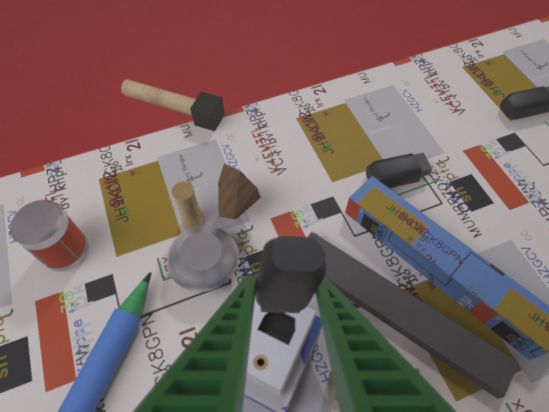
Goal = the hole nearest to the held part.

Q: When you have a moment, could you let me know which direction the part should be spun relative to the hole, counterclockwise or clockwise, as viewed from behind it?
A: Clockwise
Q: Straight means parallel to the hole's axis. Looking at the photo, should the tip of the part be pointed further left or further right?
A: It should be pointed further right.
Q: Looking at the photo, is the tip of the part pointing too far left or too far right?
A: It's pointing too far left.
